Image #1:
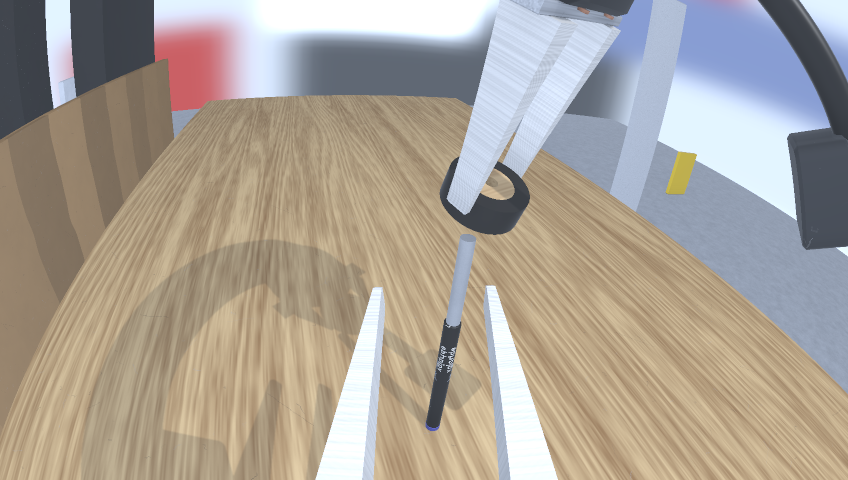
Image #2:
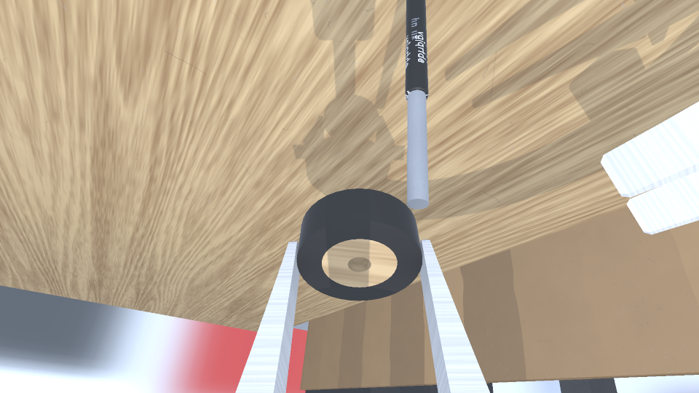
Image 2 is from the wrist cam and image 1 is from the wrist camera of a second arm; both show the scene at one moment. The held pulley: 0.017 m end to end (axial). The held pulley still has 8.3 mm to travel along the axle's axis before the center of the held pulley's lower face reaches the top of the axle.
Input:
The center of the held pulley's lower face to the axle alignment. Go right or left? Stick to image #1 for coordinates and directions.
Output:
left

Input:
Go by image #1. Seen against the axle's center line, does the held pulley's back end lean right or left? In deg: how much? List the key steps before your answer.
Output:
Leading end at [478, 204]
10 mm back along its center line: [485, 191]
If it were straight, that would be at [481, 188]
The difference has a component of 4.4 px right
At about 1.87 px/mm, that's 4.4 / 1.87 = 2.4 mm
Its back end leans asin(2.4 / 10) = 14° that way, so its leading end points left
Answer: right, 14°

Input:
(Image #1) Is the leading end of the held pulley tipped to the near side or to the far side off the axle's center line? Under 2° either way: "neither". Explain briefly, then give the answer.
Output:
Leading end at [478, 204]
10 mm back along its center line: [485, 191]
If it were straight, that would be at [481, 188]
The difference has a component of 1.6 px to the near side
At about 0.69 px/mm, that's 1.6 / 0.69 = 2.3 mm
Its back end leans asin(2.3 / 10) = 13° that way, so its leading end points to the far side
Answer: far side

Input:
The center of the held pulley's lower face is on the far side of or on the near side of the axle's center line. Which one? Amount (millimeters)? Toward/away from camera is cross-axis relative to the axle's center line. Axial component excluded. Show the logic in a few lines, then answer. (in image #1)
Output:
Image #1: leading end at [478, 204], axle at [468, 237]
Image #2: leading end at [358, 231], axle at [417, 204]
Let g be the gap along the axis, d the offset away from image #1's camera, and s the offset to the right in image #1
s ≈ 2.6 mm
In image #1 it looks 18.8 mm out along the axis: 0.88 g + 0.48 d = 18.8
In image #2 it looks -23.2 mm across the axis (right is positive): -0.92 d - 0.39 s = -23.2
Solving: g = 8.2 mm, d = 24.1 mm
Answer: far side, 24.1 mm
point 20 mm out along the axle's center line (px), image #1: [474, 202]
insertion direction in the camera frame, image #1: [-0.10, 0.86, 0.50]
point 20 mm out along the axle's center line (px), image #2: [418, 252]
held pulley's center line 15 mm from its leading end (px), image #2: [359, 260]
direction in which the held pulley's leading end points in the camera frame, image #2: [0.01, -0.66, 0.75]
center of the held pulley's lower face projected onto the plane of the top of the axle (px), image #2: [360, 212]
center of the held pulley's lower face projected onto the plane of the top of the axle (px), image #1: [476, 218]
